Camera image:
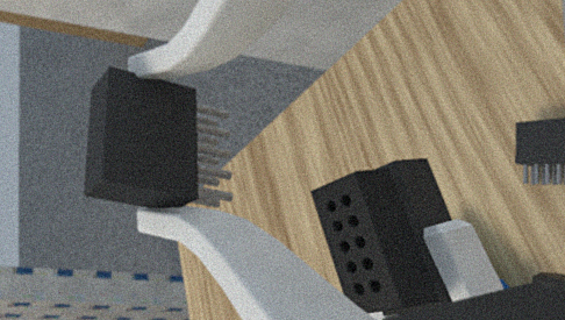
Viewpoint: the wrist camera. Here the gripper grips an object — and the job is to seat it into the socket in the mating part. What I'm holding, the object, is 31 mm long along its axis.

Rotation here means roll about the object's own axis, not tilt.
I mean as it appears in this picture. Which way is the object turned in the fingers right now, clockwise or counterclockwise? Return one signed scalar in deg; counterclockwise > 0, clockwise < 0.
20
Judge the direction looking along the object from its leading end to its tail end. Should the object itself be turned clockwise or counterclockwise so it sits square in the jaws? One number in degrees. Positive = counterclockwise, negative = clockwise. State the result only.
20
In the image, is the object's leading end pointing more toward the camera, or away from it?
Away
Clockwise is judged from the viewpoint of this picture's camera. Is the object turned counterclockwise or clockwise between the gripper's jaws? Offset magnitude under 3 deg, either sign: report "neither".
Counterclockwise
